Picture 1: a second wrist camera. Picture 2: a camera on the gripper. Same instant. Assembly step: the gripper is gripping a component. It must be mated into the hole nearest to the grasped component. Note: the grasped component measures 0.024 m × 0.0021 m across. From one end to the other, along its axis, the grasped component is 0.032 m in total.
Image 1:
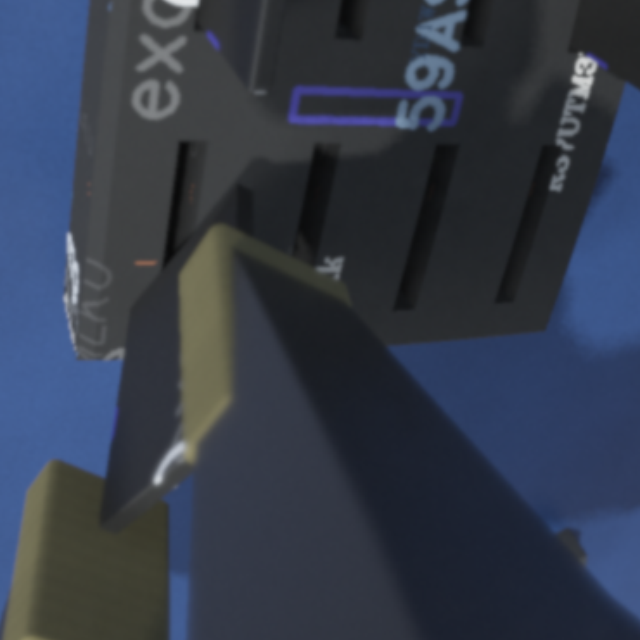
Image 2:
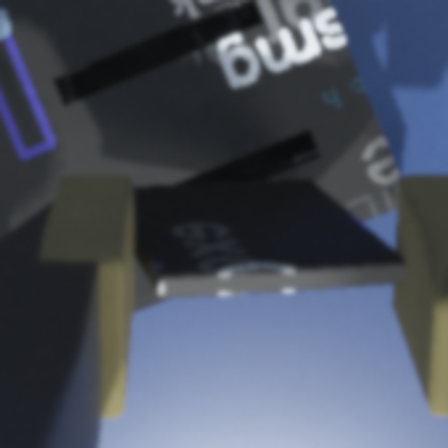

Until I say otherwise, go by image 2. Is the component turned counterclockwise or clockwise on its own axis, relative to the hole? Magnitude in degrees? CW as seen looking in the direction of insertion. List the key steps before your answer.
Across its leading end, its midline runs from (102, 195) to (309, 186)
Matched to the hole, that would run from (110, 235) to (302, 147)
So it's rolled about 23° clockwise
Answer: 23° clockwise
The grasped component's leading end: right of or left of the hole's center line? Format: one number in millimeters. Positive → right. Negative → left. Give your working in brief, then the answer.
Leading end at (207, 191), hole at (213, 184)
Gap along the axis ≈ 4.6 mm
Pushed straight in, it lands at (209, 186)
Its miss has a component of 3.9 px left
Scale that way ≈ 8.63 px/mm
Offset = 3.9 / 8.63 = 0.5 mm
Answer: -0.5
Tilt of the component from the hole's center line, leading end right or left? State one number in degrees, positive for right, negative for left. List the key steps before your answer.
Leading end at (207, 191)
30 mm back along its center line: (283, 274)
If it were straight, that would be at (187, 229)
The difference has a component of 95.6 px right
At about 10.8 px/mm, that's 95.6 / 10.8 = 8.9 mm
Its back end leans asin(8.9 / 30) = 17° that way, so its leading end points left
Answer: -17
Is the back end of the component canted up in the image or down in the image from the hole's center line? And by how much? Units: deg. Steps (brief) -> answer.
Leading end at (207, 191)
30 mm back along its center line: (283, 274)
If it were straight, that would be at (187, 229)
The difference has a component of 46.8 px down in the image
At about 10.69 px/mm, that's 46.8 / 10.69 = 4.4 mm
Its back end leans asin(4.4 / 30) = 8° that way, so its leading end points up in the image
Answer: 8° down
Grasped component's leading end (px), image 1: (188, 252)
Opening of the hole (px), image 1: (180, 235)
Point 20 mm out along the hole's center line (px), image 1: (221, 334)
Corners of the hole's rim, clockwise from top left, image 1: (178, 140), (208, 140), (181, 320), (154, 321)
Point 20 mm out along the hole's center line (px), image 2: (202, 206)
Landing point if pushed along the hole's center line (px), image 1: (180, 232)
